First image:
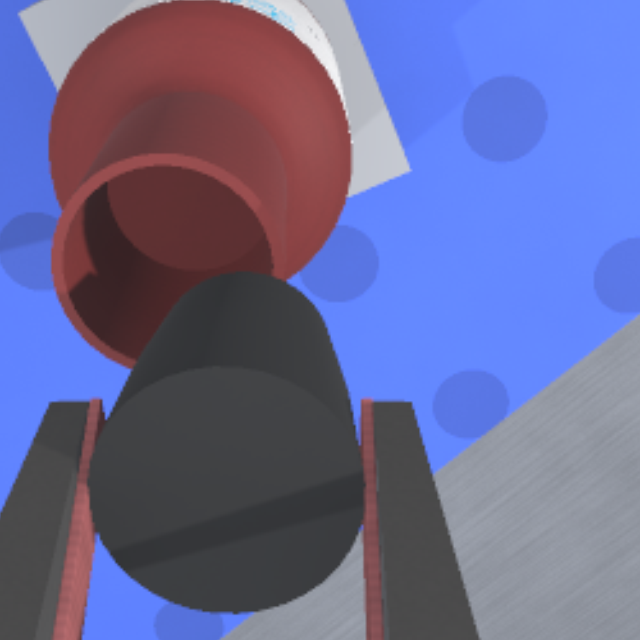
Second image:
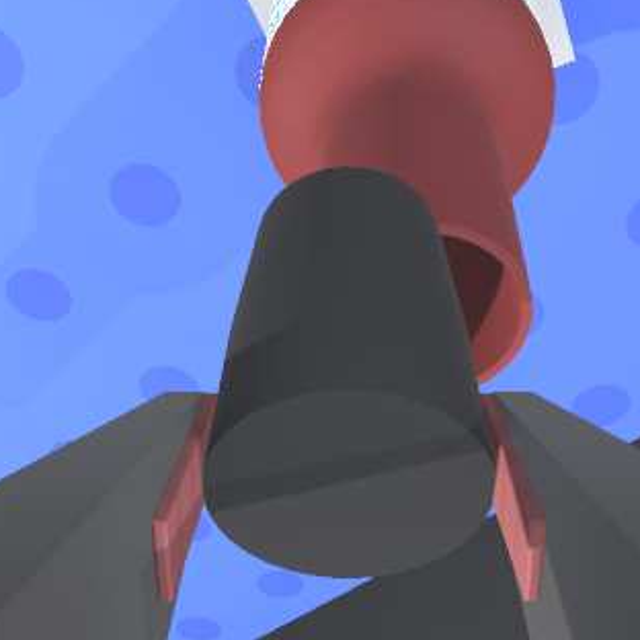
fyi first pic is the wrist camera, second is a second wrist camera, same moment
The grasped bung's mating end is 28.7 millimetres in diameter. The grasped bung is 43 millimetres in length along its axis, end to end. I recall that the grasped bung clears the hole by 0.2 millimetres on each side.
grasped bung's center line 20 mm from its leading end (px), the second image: (348, 347)
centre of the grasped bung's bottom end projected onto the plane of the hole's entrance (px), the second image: (348, 245)
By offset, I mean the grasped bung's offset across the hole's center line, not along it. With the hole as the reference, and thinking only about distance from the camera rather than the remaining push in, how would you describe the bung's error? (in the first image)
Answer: Further from the camera than the target
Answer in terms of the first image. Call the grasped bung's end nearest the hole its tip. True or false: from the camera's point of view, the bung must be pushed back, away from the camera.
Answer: False
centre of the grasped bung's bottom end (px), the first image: (245, 355)
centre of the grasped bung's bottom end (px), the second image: (348, 248)
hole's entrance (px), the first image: (168, 270)
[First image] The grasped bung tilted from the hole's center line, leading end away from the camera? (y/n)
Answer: yes
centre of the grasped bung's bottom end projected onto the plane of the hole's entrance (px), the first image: (245, 353)
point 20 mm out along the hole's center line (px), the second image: (427, 415)
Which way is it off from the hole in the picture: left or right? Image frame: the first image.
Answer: Right
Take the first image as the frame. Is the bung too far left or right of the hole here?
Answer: right
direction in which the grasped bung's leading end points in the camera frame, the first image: [0.00, -0.42, 0.91]
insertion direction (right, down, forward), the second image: [0.01, -0.72, 0.70]
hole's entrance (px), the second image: (420, 319)
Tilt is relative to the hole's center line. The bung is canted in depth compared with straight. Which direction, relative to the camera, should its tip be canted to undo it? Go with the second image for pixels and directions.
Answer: Away from the camera
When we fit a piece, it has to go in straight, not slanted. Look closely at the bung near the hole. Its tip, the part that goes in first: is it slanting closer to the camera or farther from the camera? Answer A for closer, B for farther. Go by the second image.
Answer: A
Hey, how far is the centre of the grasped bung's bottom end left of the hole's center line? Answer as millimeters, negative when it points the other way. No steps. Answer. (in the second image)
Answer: 10
